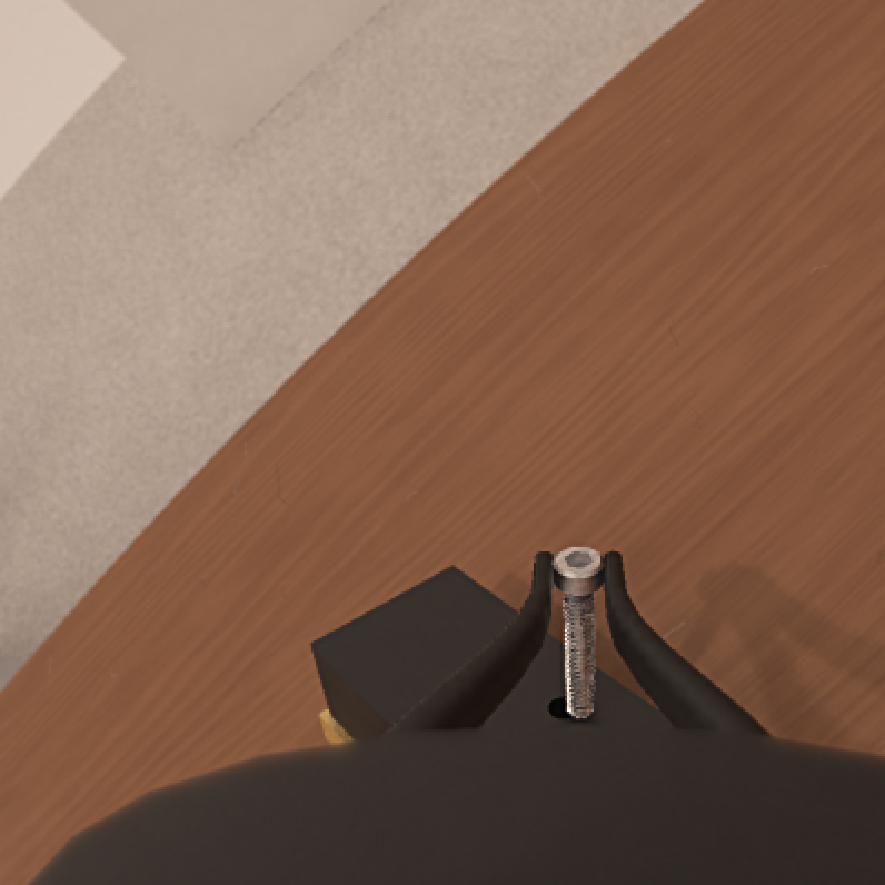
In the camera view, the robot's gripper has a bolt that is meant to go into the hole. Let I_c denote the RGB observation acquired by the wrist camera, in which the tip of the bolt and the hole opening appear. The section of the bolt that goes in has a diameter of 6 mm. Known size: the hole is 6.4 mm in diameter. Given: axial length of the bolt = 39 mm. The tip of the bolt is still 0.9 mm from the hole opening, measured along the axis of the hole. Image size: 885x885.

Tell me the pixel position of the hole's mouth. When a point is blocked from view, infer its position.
(563, 707)

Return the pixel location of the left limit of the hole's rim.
(547, 708)

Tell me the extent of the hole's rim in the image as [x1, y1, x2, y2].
[547, 697, 578, 719]

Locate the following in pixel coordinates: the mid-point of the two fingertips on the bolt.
(578, 564)

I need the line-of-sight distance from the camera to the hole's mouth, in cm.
18.5 cm

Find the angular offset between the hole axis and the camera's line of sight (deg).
42°

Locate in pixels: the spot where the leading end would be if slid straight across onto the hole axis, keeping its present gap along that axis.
(562, 705)

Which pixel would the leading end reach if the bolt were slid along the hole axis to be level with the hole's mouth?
(580, 711)

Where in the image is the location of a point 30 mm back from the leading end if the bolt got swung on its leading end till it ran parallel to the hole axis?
(580, 601)

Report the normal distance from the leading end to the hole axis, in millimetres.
3.9 mm
